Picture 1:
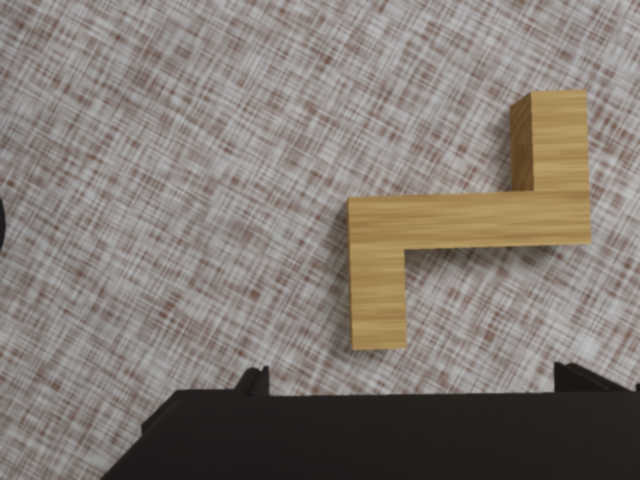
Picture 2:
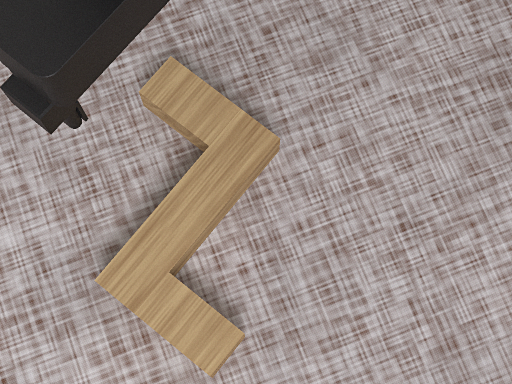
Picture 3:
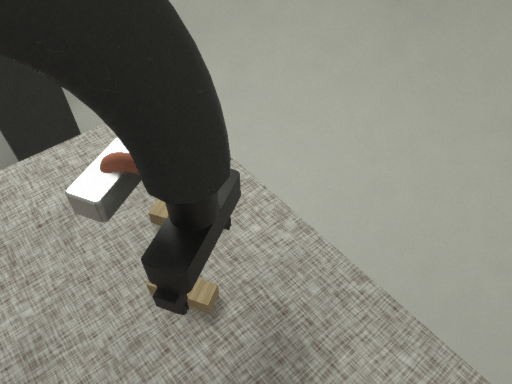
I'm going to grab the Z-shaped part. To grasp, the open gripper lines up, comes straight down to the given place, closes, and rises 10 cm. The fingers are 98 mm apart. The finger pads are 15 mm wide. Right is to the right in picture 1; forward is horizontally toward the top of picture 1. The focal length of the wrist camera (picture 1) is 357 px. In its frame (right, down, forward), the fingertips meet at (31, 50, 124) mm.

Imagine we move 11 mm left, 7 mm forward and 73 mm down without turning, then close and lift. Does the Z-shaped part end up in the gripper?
Yes.

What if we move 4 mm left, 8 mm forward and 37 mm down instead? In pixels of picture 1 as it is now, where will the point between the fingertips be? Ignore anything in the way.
(383, 332)

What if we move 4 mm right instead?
(421, 384)

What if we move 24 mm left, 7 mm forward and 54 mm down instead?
(336, 326)

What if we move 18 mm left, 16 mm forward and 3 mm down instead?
(356, 336)
